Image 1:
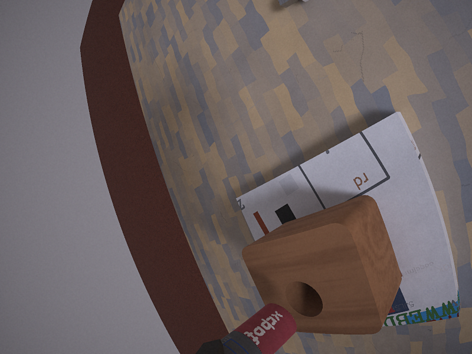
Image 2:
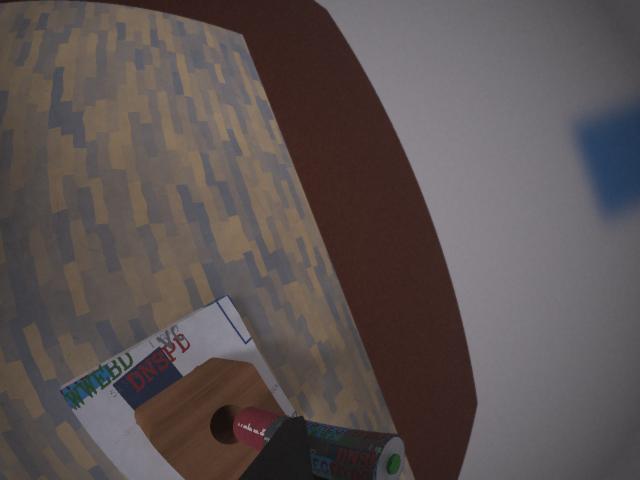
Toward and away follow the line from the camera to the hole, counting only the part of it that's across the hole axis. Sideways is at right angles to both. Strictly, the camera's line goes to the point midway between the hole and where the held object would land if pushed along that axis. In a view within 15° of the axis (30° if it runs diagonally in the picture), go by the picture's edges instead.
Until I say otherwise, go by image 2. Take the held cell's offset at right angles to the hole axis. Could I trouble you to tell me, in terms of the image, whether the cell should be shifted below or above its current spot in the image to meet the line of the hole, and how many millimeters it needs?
Below, 3.9 mm

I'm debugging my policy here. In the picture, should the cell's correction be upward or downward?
Downward
